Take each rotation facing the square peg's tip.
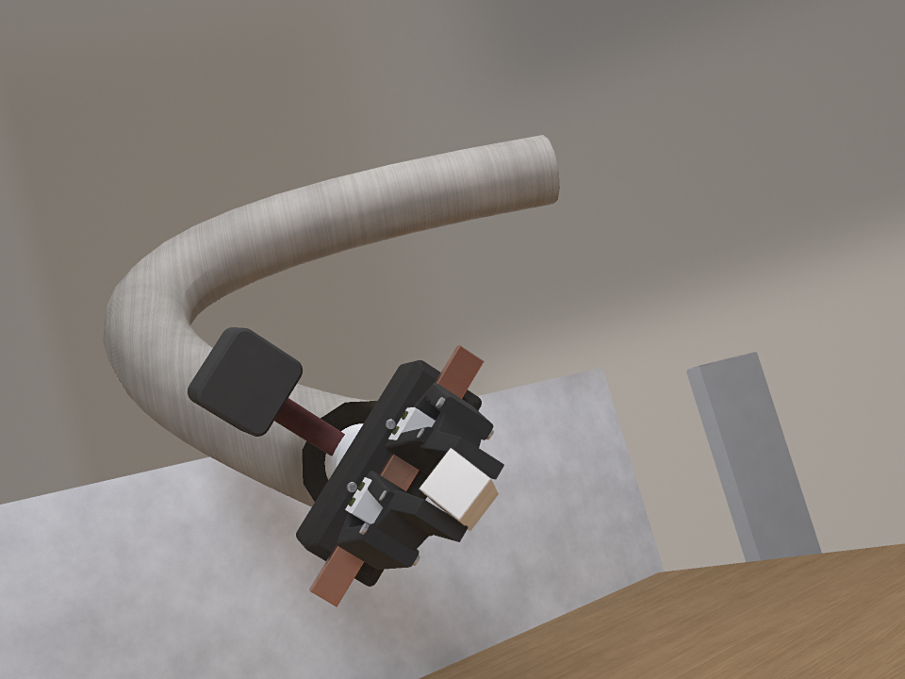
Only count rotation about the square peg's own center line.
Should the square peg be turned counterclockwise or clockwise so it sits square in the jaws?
counterclockwise
